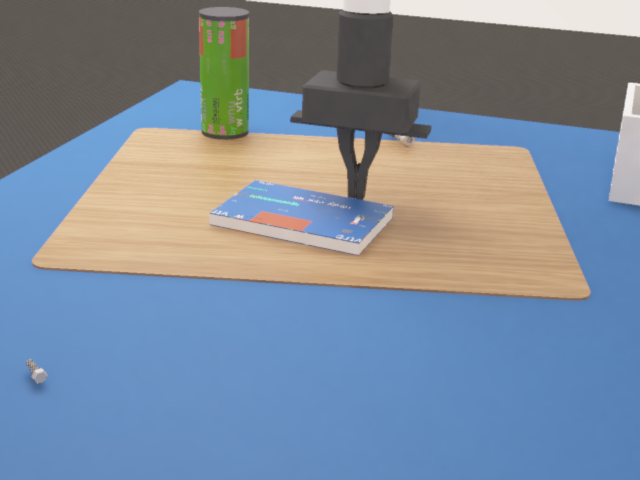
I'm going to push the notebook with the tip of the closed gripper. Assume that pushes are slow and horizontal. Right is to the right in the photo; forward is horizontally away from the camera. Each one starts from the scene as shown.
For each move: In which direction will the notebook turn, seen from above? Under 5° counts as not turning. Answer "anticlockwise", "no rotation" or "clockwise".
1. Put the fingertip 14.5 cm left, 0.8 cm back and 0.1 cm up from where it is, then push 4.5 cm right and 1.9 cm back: no rotation
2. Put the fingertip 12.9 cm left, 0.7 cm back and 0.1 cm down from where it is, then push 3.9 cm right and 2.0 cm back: no rotation
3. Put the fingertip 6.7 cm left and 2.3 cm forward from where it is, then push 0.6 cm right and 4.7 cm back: anticlockwise
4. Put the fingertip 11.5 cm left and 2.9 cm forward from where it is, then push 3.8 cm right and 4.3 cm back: no rotation
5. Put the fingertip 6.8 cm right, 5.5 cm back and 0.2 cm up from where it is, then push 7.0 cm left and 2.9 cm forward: anticlockwise
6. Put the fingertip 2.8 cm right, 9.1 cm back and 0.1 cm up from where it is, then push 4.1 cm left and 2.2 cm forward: no rotation
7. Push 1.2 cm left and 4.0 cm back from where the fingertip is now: clockwise
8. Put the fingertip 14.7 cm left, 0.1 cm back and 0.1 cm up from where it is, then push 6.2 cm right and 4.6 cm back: anticlockwise
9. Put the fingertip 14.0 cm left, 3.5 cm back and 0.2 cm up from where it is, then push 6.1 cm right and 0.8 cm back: no rotation
